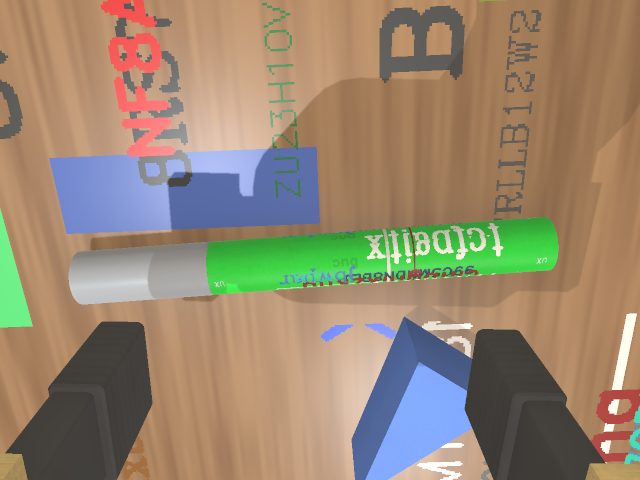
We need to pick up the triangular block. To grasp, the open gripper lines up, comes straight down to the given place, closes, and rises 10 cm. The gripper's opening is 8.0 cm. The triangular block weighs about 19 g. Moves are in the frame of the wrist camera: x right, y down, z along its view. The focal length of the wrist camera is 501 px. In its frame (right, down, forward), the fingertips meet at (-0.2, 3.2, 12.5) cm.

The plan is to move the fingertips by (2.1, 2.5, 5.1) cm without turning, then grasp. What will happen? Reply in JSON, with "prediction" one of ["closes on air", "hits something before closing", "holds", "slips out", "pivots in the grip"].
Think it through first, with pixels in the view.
Open fingertips: (259, 399) and (486, 404)
Their height above the table: 0.3 cm
Way in: clear.
The fingers overlap it by 2.4 cm from their tips.
Width at the pads: 2.0 cm
Once gripped, the pads press on it about 15° from head-on.
Weight: about 19 g
Center of mass: (415, 398), 1.0 cm horizontally from the middle of where it's gripped
The pads can hold that.
Answer: {"prediction": "holds"}

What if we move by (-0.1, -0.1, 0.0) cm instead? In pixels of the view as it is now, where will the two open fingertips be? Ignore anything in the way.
(144, 361) and (464, 367)
